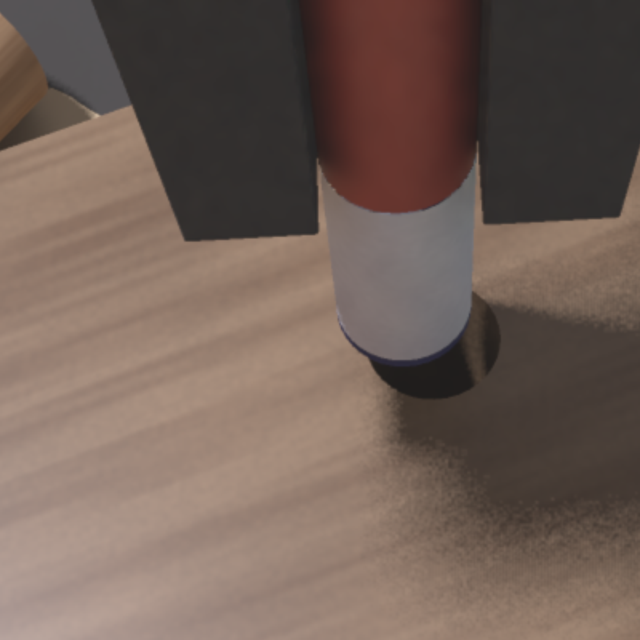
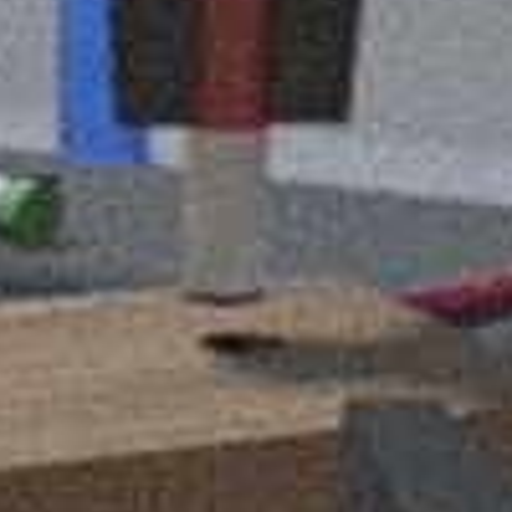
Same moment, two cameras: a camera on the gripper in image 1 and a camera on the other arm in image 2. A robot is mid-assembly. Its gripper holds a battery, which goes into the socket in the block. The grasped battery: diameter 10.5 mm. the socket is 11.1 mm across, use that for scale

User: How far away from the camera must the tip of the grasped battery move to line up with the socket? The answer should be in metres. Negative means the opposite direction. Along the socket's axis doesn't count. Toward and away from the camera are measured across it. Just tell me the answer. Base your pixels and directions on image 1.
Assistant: +0.0006
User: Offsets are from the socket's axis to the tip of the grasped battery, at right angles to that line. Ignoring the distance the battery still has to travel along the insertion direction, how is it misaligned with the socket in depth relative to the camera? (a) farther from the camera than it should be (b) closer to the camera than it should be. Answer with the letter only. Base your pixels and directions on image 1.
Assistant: b
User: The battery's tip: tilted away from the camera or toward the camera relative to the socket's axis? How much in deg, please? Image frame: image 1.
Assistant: away, 1°
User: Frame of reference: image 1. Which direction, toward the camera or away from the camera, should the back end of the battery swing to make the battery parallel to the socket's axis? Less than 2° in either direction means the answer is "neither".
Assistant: neither
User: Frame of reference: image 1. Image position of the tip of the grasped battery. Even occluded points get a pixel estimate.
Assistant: (403, 308)
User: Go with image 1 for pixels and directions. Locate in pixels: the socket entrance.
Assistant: (432, 338)
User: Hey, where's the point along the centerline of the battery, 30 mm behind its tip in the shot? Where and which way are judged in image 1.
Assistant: (393, 61)
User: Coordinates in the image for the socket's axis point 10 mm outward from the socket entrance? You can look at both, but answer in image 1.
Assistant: (432, 274)
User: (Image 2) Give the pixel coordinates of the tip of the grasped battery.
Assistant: (223, 297)
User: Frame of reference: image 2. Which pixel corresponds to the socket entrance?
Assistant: (240, 342)
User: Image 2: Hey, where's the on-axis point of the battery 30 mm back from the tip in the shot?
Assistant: (229, 54)
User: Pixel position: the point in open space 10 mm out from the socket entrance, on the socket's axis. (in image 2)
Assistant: (242, 265)
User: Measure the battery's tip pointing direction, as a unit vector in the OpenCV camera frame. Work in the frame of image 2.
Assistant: [0.01, 0.95, 0.32]
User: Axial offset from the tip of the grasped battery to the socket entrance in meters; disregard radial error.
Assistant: 0.0061 m
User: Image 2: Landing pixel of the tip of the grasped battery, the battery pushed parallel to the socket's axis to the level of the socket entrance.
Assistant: (223, 343)
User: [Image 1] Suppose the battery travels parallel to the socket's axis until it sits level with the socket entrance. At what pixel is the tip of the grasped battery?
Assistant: (405, 346)
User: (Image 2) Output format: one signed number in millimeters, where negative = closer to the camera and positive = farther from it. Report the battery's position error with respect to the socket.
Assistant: -0.8
